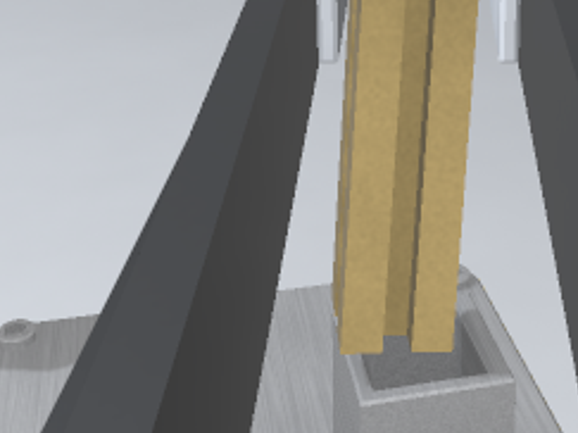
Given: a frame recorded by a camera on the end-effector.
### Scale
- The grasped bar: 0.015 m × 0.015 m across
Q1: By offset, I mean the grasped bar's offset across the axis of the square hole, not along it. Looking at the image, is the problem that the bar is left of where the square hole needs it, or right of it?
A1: It's left of it.
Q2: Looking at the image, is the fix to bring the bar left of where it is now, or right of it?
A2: The fix is to bring it right.
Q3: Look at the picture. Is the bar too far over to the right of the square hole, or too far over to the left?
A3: left
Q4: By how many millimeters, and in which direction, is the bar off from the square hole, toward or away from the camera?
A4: 1.0 mm toward the camera
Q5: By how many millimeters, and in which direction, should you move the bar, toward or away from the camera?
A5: 1.0 mm away from the camera
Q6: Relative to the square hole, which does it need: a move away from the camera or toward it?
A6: away
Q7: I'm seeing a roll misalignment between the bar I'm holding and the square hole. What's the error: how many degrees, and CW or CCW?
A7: 6° CW
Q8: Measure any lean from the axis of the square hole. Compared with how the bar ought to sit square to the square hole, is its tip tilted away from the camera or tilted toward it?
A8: Toward it
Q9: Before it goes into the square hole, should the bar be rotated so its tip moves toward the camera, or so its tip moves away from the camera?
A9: It should be rotated so its tip moves away from the camera.
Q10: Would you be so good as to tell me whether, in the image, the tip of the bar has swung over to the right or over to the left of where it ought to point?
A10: It has swung 3° over to the left.
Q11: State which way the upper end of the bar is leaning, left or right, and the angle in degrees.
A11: Right, 3 degrees
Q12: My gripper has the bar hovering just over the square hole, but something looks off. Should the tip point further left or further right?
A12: Further right.
